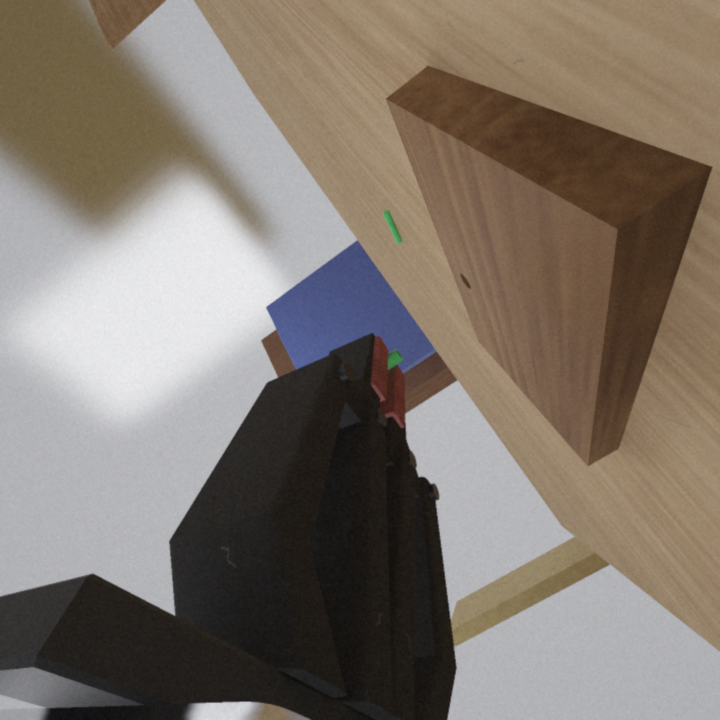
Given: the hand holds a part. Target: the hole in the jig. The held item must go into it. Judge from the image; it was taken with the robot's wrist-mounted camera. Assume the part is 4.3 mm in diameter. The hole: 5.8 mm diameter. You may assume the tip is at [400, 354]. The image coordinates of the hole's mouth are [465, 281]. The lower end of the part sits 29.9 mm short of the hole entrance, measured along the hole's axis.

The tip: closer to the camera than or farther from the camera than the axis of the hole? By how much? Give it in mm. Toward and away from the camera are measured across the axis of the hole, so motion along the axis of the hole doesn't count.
4 mm closer

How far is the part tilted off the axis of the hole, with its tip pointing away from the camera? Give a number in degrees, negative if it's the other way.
0

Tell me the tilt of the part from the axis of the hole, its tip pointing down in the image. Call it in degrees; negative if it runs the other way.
0
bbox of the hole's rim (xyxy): [460, 273, 470, 288]
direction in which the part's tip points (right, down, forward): [0.82, -0.55, -0.13]
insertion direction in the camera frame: [0.82, -0.56, -0.13]
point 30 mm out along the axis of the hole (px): [387, 334]
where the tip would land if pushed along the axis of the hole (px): [481, 299]
